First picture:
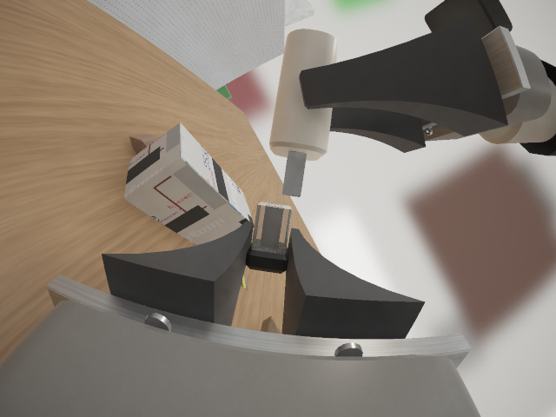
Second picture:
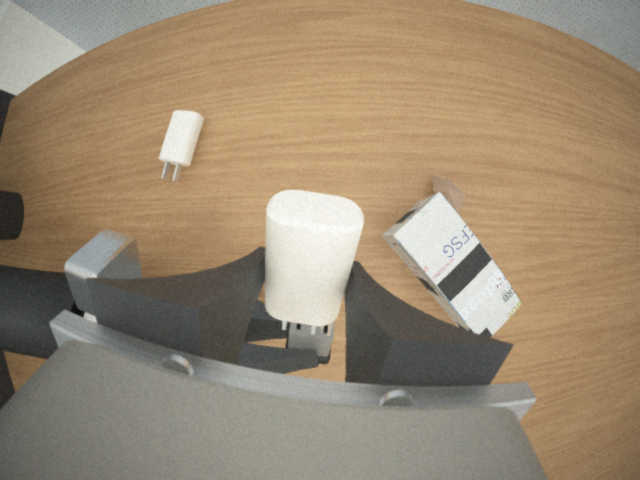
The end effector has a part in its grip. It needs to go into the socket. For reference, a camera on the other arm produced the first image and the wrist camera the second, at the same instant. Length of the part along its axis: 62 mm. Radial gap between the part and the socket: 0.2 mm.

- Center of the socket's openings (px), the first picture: [275, 205]
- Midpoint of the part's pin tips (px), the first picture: [290, 195]
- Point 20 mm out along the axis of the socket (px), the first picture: [282, 155]
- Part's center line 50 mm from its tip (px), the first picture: [307, 71]
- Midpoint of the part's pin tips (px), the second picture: [299, 326]
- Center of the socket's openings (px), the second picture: [312, 325]
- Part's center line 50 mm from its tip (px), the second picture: [311, 237]
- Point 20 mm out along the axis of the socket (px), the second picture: [318, 298]
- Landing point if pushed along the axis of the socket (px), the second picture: [298, 332]
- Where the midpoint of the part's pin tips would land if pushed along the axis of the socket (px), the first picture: [288, 208]

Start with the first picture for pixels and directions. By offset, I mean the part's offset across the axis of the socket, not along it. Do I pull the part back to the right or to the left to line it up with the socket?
left

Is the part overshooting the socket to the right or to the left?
right

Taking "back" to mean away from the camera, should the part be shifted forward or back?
back

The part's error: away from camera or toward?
Toward the camera.
